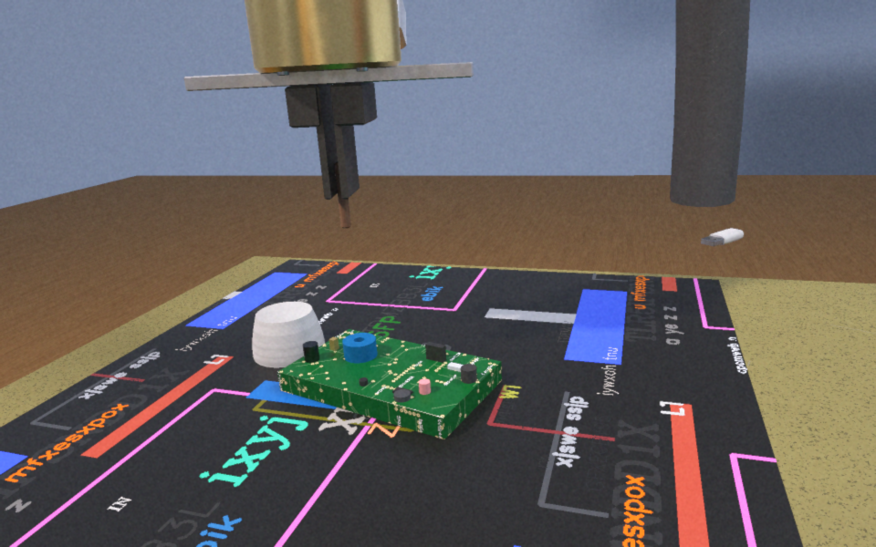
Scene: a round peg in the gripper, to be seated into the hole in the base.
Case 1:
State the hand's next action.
It's lined up and straight, so guide it straight in.
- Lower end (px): [346, 227]
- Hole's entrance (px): [359, 339]
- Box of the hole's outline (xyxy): [353, 337, 364, 342]
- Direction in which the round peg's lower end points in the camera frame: [0.05, 0.94, 0.33]
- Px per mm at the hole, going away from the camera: 0.8
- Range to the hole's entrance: 31.5 cm
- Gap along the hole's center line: 59.0 mm
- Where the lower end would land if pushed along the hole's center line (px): [358, 339]
